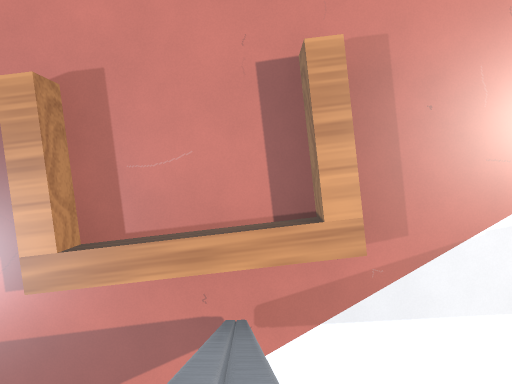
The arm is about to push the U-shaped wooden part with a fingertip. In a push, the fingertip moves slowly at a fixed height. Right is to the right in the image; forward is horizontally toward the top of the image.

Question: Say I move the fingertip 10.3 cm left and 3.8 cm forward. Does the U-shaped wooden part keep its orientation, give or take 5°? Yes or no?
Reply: No
